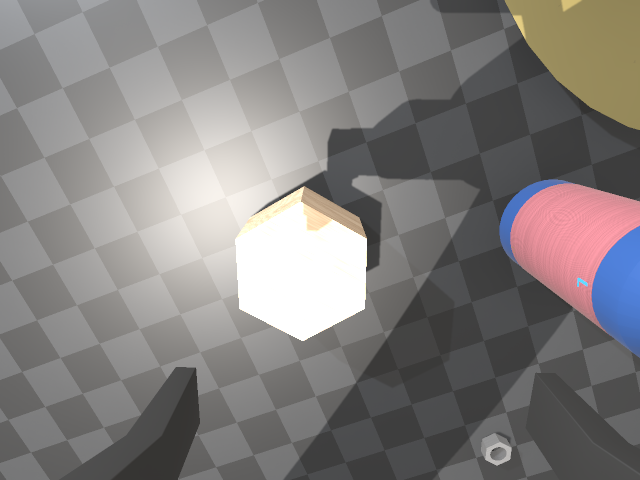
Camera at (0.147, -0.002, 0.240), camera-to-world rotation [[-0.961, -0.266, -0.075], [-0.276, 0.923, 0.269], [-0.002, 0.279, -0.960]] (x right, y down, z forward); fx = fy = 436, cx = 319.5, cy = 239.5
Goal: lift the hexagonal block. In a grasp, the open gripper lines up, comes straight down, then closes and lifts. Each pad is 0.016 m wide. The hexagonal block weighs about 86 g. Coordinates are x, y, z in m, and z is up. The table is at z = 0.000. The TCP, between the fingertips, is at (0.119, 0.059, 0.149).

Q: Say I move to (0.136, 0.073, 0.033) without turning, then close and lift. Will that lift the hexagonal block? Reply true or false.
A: true

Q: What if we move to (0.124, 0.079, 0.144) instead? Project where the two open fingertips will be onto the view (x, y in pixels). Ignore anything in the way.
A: (171, 443) and (473, 447)

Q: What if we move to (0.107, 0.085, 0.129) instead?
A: (238, 433) and (500, 437)
